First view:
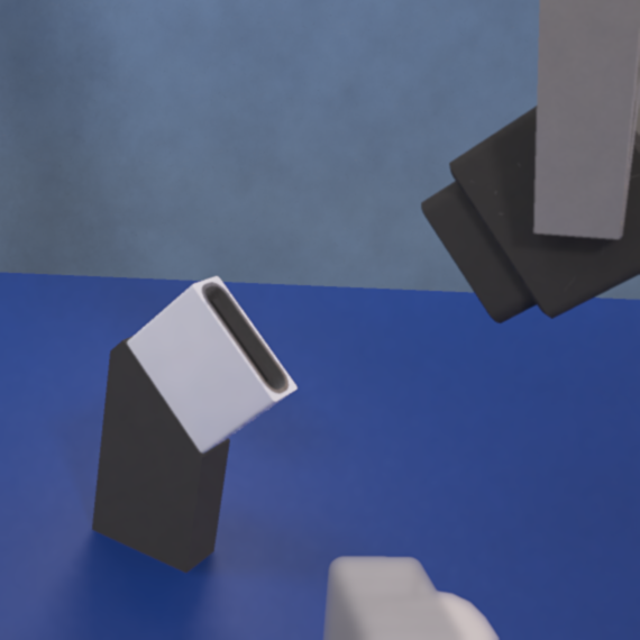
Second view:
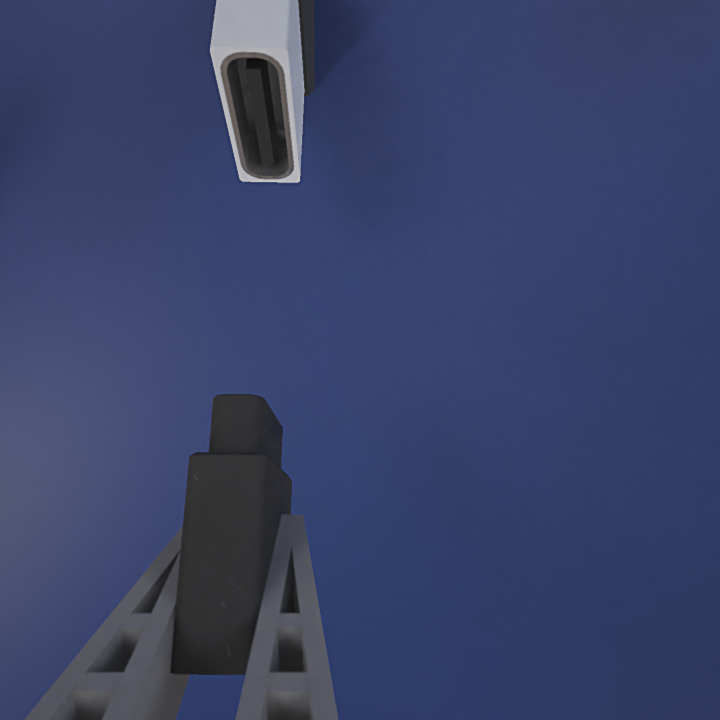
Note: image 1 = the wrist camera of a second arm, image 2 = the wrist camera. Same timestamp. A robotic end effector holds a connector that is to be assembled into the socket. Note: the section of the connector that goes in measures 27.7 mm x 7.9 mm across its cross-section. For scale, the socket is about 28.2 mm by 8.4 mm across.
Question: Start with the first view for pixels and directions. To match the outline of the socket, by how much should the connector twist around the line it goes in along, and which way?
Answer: Clockwise, 2°.
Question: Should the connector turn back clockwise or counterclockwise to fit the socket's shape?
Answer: clockwise
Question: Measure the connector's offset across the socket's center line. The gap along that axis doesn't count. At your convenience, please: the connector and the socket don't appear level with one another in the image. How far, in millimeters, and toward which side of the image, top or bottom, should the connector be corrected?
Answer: Toward the top, 14.5 mm
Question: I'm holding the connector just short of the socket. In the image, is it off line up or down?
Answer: down
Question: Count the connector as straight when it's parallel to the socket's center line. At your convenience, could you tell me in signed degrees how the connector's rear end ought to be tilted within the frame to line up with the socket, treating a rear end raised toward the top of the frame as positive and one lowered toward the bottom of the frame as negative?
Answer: +5°
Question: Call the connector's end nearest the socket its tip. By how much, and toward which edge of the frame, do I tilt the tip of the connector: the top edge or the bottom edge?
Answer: 5° toward the bottom edge
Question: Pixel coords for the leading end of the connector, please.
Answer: (461, 261)
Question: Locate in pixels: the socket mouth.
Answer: (245, 336)
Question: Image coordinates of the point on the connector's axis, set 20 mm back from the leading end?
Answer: (556, 206)
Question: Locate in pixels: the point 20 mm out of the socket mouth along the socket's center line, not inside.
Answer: (308, 286)
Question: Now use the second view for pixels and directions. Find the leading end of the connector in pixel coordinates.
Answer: (251, 413)
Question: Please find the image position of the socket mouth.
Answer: (260, 123)
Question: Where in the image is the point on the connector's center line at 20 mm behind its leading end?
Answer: (244, 537)
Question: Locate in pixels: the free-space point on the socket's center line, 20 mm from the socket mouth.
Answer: (253, 216)
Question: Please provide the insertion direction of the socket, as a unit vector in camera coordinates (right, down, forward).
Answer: [0.00, -0.92, 0.39]
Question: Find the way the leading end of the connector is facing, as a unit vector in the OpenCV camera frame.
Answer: [0.01, -0.95, 0.30]
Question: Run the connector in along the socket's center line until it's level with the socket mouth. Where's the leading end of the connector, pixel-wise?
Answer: (268, 177)
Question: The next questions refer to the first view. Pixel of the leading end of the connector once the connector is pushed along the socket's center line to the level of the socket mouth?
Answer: (282, 390)
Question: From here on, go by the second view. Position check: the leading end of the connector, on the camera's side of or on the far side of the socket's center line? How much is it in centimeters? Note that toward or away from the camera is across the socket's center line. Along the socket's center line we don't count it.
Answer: 1.44 cm to the far side
